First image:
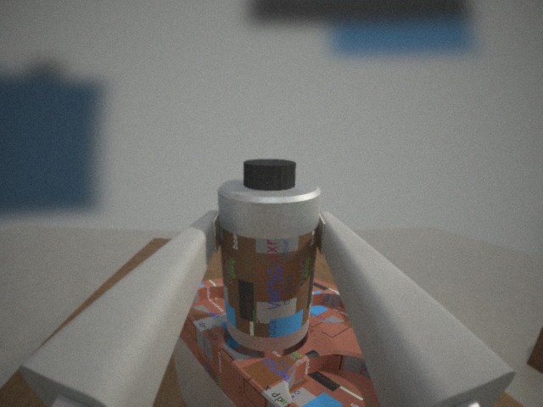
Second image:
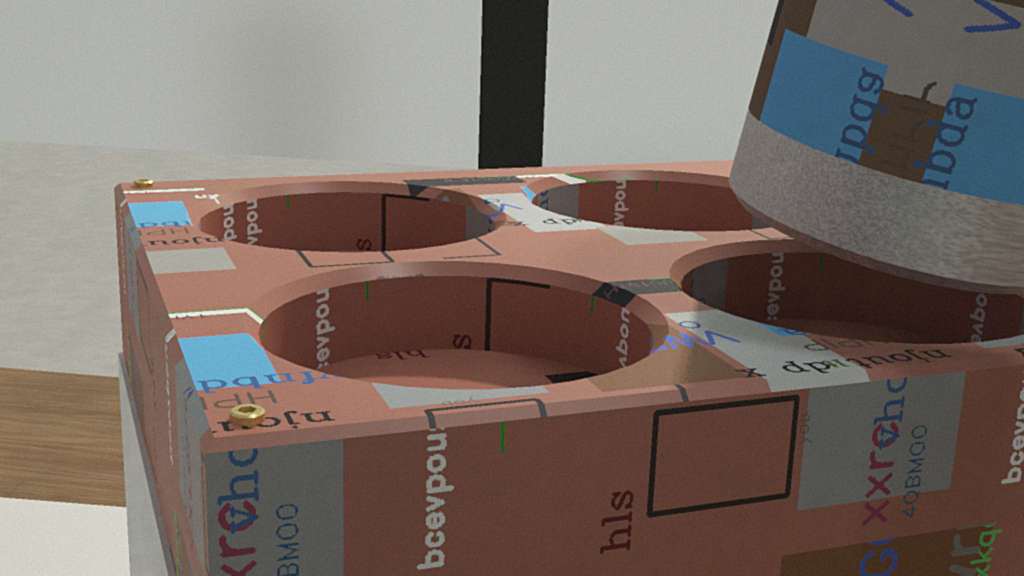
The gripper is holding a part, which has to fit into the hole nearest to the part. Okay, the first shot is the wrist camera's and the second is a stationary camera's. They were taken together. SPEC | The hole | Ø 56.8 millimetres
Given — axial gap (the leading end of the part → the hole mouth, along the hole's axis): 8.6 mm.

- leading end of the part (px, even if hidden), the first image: [267, 324]
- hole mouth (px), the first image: [264, 331]
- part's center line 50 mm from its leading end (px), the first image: [268, 260]
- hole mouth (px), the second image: [856, 284]
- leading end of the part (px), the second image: [888, 232]
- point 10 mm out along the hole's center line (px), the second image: [863, 224]
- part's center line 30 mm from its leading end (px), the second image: [948, 50]
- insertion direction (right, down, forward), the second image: [-0.03, 0.96, 0.28]
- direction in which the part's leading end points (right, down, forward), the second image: [-0.21, 0.92, 0.34]
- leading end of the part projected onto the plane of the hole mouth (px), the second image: [882, 283]
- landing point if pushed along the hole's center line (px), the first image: [267, 334]
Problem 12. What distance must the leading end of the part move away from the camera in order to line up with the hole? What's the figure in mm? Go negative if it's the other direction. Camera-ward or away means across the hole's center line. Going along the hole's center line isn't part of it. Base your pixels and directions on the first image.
3.9
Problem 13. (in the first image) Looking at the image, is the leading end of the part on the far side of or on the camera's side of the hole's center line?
camera's side
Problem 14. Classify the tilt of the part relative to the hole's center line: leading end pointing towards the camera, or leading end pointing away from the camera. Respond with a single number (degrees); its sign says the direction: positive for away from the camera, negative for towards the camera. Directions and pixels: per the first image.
11
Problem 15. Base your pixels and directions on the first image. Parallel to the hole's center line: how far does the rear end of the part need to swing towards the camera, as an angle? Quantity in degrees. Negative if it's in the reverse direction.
-11
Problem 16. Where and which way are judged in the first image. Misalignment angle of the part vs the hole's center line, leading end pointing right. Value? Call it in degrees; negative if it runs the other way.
1
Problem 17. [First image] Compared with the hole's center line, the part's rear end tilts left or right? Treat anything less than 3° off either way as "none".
none
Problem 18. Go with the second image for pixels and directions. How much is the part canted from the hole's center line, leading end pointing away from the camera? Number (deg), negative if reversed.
1
